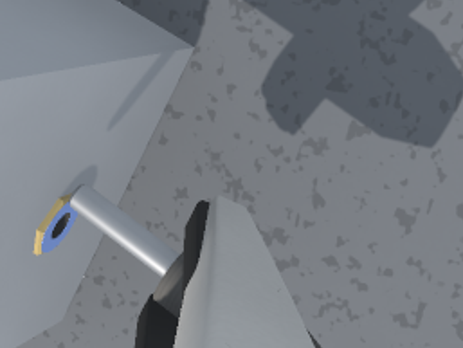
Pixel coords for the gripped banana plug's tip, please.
(75, 192)
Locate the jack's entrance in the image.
(60, 225)
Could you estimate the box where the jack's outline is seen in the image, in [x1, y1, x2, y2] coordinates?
[50, 212, 70, 239]
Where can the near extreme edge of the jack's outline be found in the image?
(56, 223)
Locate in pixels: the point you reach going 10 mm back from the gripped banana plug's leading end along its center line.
(131, 235)
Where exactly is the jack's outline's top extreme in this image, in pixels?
(69, 212)
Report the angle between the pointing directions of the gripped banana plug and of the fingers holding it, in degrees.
66.2 degrees
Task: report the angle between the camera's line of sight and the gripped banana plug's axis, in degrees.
73.3 degrees
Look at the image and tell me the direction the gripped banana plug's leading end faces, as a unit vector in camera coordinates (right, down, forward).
[-0.78, -0.60, 0.17]
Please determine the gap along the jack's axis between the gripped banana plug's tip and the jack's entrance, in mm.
1 mm
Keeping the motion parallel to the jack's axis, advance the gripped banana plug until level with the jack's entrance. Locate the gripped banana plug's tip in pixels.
(68, 188)
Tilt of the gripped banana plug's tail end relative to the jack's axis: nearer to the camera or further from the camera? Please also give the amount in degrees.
further, 1.7 degrees
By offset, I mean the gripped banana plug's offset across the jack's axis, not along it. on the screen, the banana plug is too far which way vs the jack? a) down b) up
b
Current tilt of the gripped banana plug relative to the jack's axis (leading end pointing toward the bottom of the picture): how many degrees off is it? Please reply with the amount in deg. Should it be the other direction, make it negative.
-4.4
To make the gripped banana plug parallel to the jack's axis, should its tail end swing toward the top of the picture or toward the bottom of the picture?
up
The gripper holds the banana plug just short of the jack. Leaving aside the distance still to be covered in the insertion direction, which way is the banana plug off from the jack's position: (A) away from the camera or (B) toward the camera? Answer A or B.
B
